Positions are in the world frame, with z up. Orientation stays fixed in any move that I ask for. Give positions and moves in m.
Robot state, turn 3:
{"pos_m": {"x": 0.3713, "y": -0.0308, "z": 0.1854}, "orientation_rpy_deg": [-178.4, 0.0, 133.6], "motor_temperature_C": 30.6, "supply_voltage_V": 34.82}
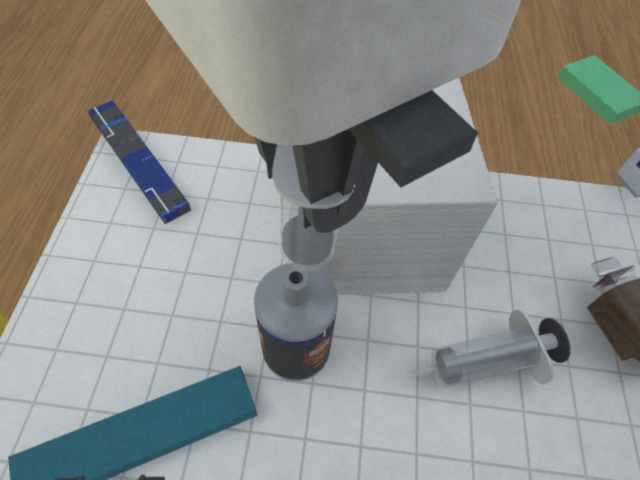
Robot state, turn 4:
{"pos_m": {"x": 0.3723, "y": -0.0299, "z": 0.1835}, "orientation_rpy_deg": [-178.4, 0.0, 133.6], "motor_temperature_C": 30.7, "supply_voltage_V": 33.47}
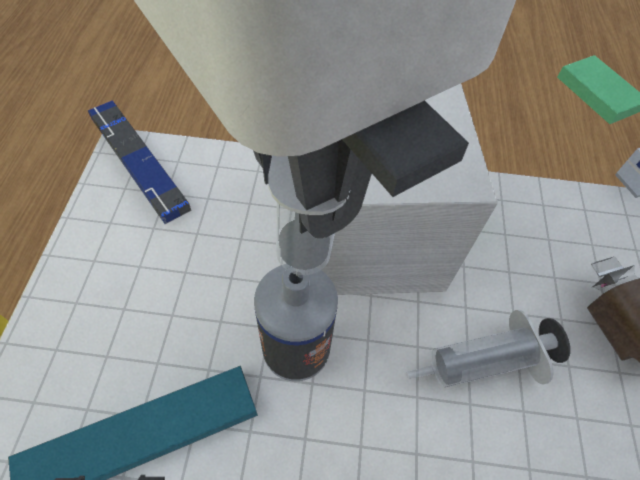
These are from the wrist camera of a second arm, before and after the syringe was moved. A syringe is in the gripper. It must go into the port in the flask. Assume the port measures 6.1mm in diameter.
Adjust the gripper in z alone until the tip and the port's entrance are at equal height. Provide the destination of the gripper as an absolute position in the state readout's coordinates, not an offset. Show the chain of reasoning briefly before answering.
Now at {"x": 0.3723, "y": -0.0299, "z": 0.1835}
Move by {"x": 0.0000, "y": 0.0000, "z": -0.0041}
x: 0.3723 + 0.0000 = 0.3723
y: -0.0299 + 0.0000 = -0.0299
z: 0.1835 - 0.0041 = 0.1794
Answer: {"x": 0.3723, "y": -0.0299, "z": 0.1794}

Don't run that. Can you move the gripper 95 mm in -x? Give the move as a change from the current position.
{"x": -0.0950, "y": 0.0000, "z": 0.0000}

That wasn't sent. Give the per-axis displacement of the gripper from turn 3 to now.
{"x": 0.0010, "y": 0.0009, "z": -0.0019}
